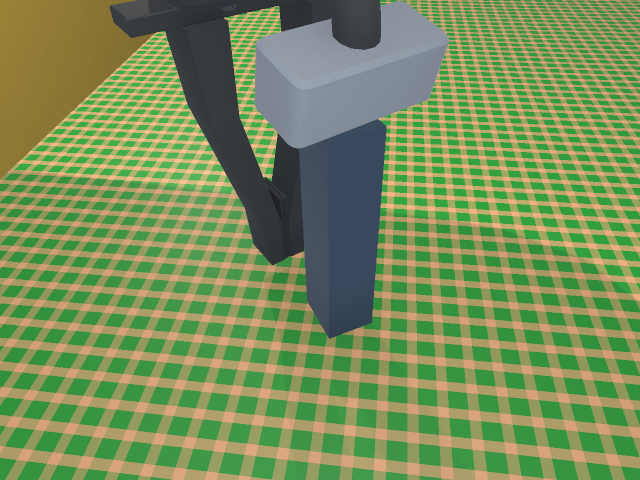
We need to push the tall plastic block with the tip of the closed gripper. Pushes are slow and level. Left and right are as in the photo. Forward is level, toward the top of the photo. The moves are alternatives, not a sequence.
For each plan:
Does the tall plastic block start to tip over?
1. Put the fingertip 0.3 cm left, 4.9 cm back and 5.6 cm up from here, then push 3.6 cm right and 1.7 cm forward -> Yes
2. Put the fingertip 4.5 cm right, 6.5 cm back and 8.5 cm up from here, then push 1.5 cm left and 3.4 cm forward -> Yes
